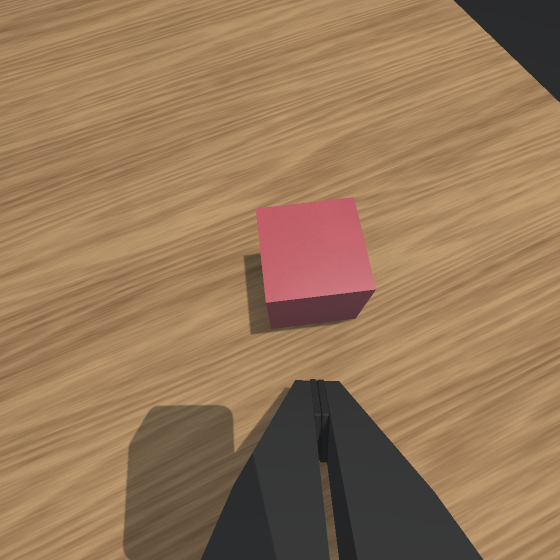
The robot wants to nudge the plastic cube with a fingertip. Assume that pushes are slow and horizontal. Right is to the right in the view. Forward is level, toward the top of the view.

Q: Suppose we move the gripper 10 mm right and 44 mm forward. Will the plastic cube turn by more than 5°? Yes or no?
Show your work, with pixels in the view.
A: The push goes from [316, 400] to [337, 285].
In the view, it goes mostly up.
The center of mass is at [309, 267]. Projected to the push's height, it's at [308, 276].
The push's line passes right of the center of mass.
Pushing up, right of the center of mass, turns it counterclockwise.
Answer: Yes
